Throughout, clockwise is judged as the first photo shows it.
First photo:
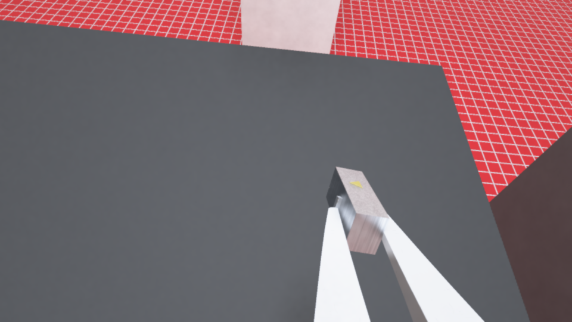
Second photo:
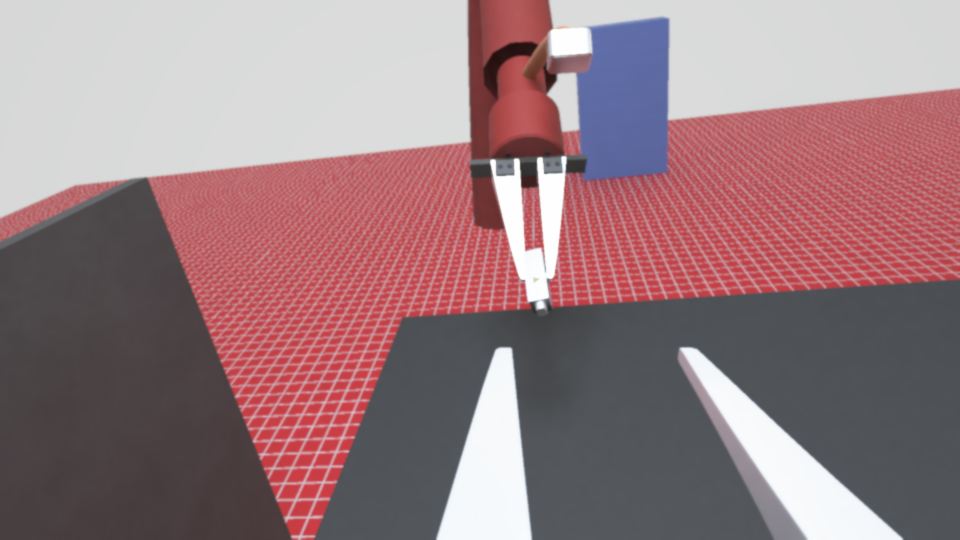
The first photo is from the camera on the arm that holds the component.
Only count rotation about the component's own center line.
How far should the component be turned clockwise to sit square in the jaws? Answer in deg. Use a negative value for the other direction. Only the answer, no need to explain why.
-13
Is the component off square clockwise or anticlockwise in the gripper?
clockwise
